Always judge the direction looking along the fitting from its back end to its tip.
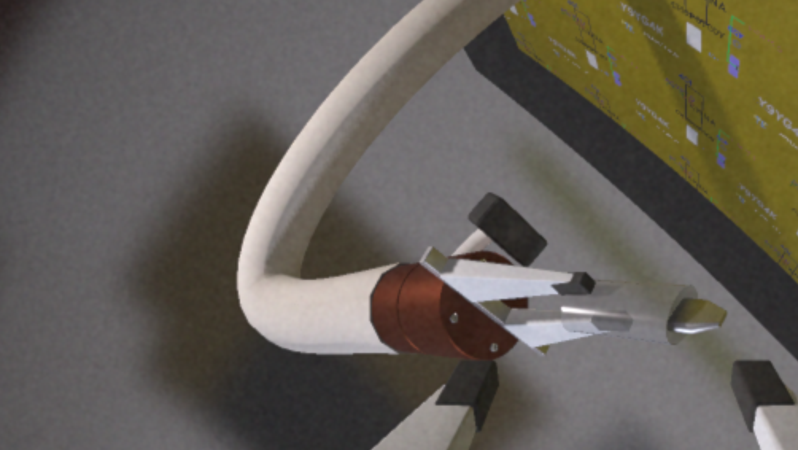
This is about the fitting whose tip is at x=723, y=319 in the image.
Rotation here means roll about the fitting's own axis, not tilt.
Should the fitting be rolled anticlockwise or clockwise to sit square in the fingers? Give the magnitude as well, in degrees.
clockwise, 20°
